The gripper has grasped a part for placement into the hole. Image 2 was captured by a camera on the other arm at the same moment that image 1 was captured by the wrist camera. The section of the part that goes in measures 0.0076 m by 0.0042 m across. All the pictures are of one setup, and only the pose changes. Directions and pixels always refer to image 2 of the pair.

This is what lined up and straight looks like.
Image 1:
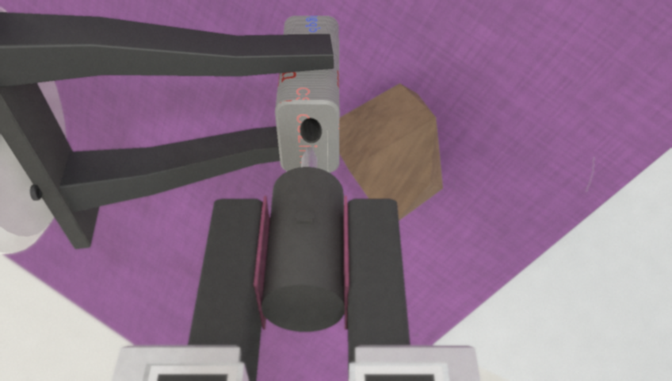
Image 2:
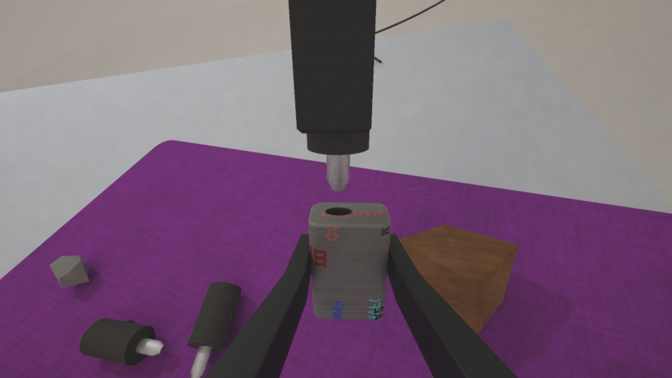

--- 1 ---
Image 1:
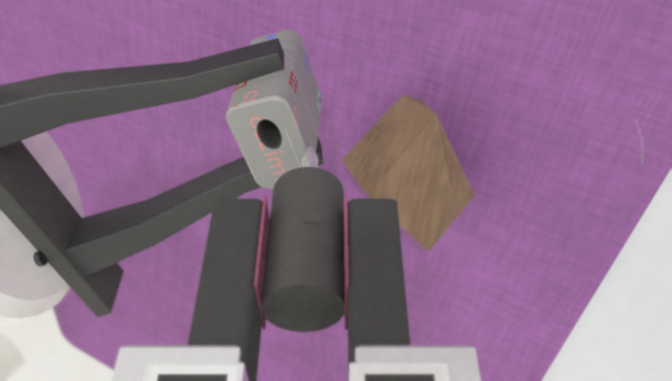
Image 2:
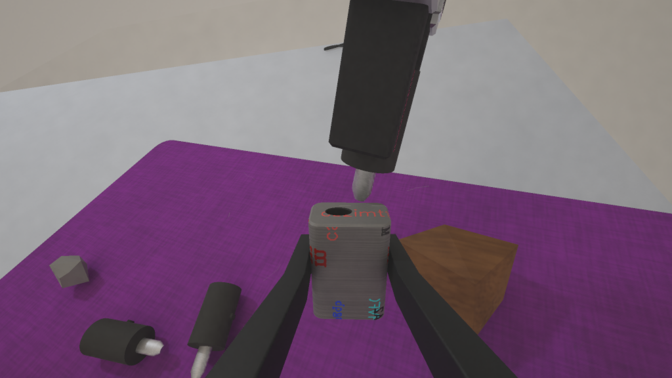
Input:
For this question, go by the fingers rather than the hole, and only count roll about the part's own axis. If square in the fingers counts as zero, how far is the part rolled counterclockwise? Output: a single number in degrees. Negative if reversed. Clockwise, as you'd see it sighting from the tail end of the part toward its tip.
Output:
-9
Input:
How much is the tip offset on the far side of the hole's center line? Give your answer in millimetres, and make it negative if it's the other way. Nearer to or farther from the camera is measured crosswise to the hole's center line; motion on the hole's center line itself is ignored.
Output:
8.8
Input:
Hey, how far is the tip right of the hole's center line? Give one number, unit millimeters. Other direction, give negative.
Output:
7.5
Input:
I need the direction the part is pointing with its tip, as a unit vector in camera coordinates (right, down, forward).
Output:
[-0.16, 0.90, 0.41]
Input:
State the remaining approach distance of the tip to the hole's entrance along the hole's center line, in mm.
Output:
0.5 mm
